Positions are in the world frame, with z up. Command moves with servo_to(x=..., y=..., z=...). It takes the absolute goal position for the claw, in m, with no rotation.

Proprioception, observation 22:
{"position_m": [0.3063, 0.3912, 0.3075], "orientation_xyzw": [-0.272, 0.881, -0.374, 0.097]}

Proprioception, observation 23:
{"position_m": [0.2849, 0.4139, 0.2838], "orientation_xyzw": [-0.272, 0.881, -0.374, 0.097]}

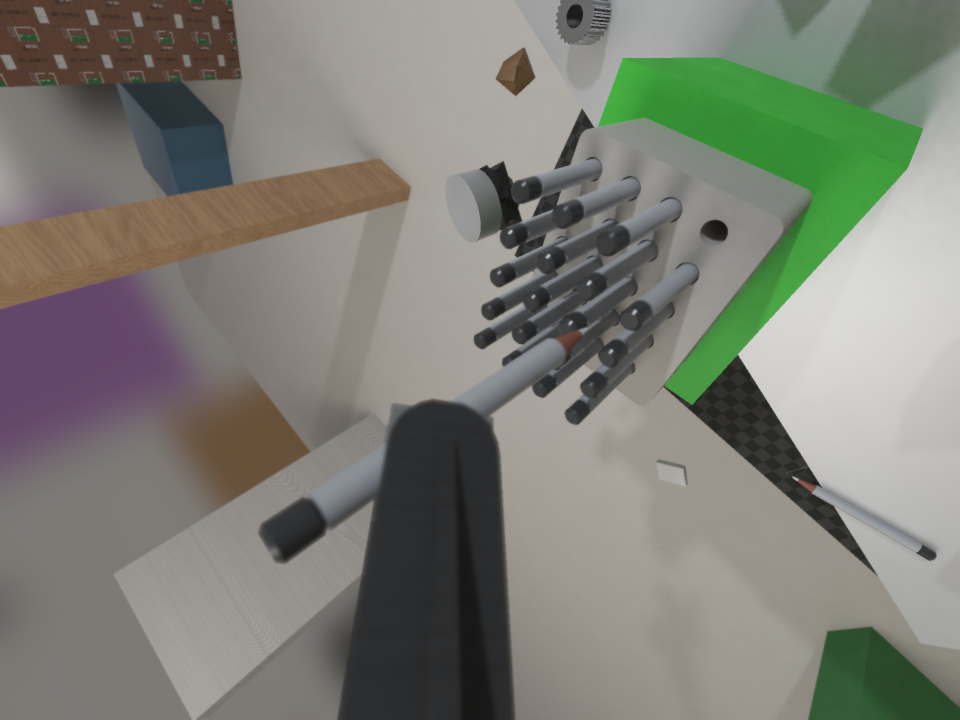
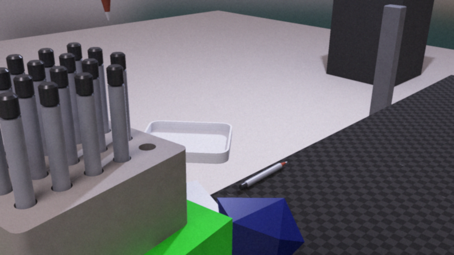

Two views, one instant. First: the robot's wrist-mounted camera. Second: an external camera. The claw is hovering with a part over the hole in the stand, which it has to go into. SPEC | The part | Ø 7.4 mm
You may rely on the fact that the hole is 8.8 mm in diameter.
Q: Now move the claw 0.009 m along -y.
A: servo_to(x=0.2849, y=0.4049, z=0.2838)

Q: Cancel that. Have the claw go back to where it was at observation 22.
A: servo_to(x=0.3063, y=0.3912, z=0.3075)

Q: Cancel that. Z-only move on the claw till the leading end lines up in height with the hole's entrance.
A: servo_to(x=0.2849, y=0.4139, z=0.2191)
